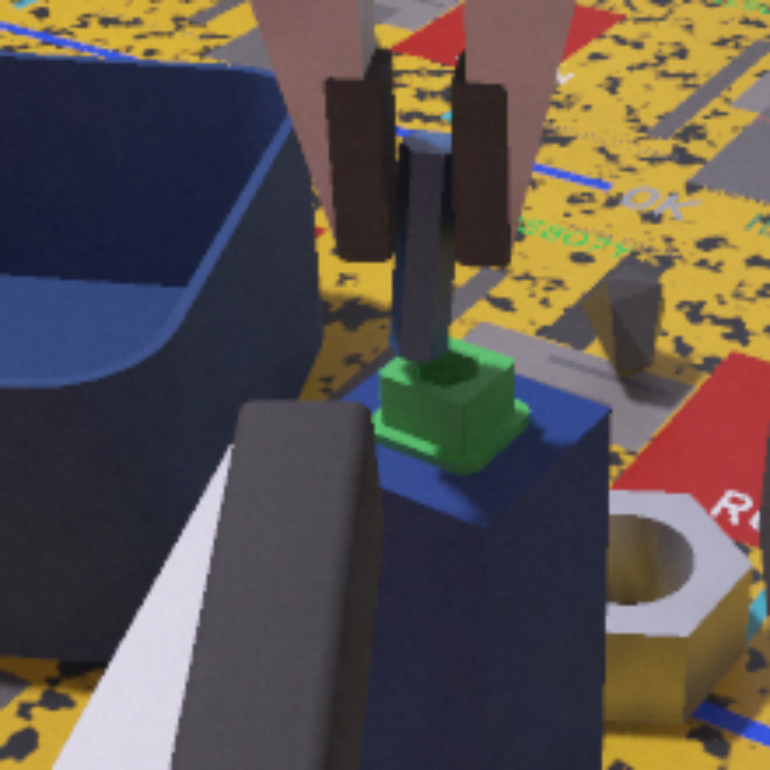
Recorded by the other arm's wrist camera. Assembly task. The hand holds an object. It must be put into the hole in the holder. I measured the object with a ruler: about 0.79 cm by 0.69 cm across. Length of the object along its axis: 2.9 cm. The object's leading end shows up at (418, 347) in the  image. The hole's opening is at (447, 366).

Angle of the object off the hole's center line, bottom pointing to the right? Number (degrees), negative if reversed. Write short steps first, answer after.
Bottom at (418, 347)
20 mm back along its center line: (427, 210)
If it were straight, that would be at (412, 213)
The difference has a component of 15.0 px to the right
At about 8.02 px/mm, that's 15.0 / 8.02 = 1.9 mm
Its rear end leans asin(1.9 / 20) = 5° that way, so its bottom points to the left
So: -5
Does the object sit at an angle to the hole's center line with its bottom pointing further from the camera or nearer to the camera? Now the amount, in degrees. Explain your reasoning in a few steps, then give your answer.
Bottom at (418, 347)
20 mm back along its center line: (427, 210)
If it were straight, that would be at (412, 213)
The difference has a component of 3.2 px further from the camera
At about 3.82 px/mm, that's 3.2 / 3.82 = 0.8 mm
Its rear end leans asin(0.8 / 20) = 2° that way, so its bottom points nearer to the camera
So: nearer, 2 degrees
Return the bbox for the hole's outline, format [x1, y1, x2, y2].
[415, 348, 478, 384]
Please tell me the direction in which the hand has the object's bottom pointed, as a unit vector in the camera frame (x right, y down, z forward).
[-0.10, 0.86, 0.50]
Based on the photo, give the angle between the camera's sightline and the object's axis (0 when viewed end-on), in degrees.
60 degrees
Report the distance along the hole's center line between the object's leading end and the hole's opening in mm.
2.9 mm
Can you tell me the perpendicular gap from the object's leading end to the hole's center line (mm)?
3.6 mm
